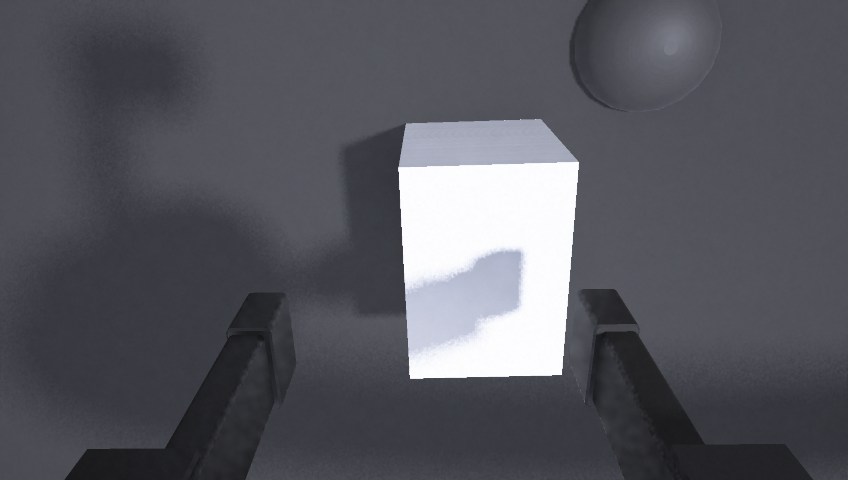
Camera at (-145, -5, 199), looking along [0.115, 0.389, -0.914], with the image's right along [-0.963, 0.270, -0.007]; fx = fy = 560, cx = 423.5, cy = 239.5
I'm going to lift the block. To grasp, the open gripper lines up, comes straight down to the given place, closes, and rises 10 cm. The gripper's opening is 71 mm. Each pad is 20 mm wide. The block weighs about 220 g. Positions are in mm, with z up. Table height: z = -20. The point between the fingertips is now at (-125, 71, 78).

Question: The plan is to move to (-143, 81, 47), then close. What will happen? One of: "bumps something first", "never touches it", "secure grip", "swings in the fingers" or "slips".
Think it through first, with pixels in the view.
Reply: Open fingertips: (381, 289) and (612, 286)
Their height above the table: 67 mm
Way in: clear.
Between the pads: nothing. They close 7 mm short of it.
Answer: never touches it

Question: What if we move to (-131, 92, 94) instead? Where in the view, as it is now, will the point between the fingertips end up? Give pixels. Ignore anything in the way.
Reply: (480, 432)

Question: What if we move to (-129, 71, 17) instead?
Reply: (441, 231)
